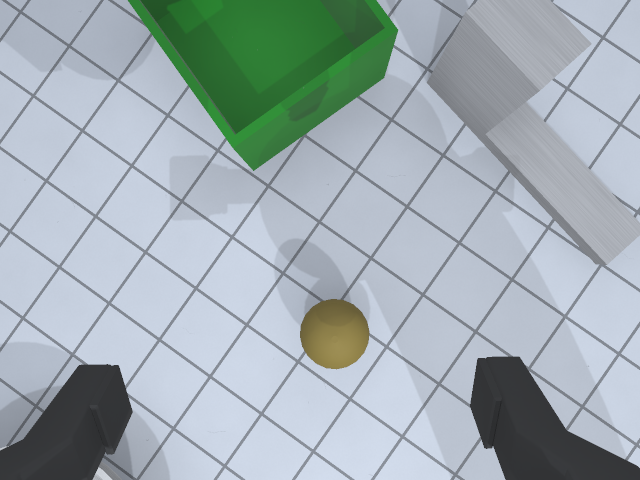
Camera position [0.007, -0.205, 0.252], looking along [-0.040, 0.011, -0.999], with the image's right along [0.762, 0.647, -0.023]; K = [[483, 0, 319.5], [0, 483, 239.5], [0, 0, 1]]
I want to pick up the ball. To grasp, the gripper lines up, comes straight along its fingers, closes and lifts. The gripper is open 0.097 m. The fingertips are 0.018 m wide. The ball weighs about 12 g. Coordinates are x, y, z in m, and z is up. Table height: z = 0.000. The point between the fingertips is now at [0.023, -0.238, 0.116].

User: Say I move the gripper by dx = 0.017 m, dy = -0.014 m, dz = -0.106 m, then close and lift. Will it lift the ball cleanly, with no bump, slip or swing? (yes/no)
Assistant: no

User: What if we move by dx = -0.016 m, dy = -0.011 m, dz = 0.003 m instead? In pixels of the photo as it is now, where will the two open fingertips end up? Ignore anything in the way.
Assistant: [52, 383] and [405, 376]

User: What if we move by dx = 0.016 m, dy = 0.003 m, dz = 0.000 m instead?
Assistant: [176, 418] and [525, 412]

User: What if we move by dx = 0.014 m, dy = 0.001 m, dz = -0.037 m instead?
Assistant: [202, 382] and [475, 377]

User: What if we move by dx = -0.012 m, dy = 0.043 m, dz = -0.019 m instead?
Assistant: [211, 244] and [513, 237]
